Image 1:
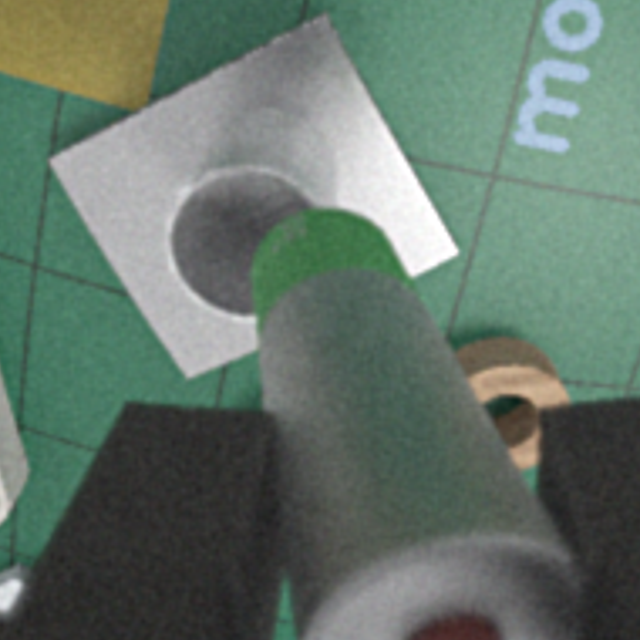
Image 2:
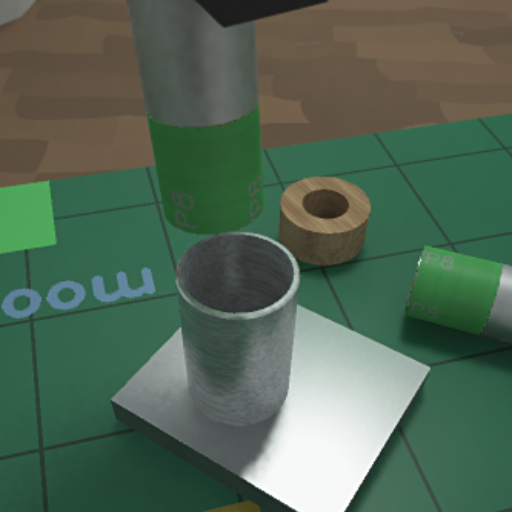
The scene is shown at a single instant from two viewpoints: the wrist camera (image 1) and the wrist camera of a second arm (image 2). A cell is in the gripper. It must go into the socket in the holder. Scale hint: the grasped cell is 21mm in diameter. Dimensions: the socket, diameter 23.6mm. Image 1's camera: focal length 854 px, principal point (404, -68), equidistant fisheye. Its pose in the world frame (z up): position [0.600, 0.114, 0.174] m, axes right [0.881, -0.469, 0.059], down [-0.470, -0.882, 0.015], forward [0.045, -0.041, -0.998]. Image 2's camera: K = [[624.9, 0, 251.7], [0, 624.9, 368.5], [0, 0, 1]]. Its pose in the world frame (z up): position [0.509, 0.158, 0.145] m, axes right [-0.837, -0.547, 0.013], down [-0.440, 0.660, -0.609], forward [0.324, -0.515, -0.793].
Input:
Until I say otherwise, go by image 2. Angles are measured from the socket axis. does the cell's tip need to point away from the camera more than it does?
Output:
yes
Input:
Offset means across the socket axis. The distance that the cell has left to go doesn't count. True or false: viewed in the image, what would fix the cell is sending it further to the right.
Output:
True
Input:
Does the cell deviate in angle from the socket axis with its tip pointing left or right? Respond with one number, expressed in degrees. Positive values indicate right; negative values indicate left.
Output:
4
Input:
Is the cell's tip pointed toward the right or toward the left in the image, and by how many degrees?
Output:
Toward the right, 4°
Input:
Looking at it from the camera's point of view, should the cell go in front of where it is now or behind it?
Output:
front
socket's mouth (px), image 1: (247, 248)
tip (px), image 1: (325, 274)
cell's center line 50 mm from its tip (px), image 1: (394, 487)
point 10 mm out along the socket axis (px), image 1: (239, 274)
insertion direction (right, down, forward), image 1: [-0.06, -0.02, 1.00]
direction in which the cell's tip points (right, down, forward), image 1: [-0.20, -0.02, 0.98]
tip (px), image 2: (214, 208)
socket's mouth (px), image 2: (237, 271)
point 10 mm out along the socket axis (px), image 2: (237, 234)
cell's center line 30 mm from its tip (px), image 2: (197, 57)
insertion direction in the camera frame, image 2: [-0.01, 0.61, 0.79]
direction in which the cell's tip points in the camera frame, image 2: [0.06, 0.70, 0.71]
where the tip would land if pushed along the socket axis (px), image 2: (215, 236)
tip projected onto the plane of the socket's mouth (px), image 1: (327, 254)
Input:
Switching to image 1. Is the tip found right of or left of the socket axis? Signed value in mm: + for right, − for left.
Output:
11.9
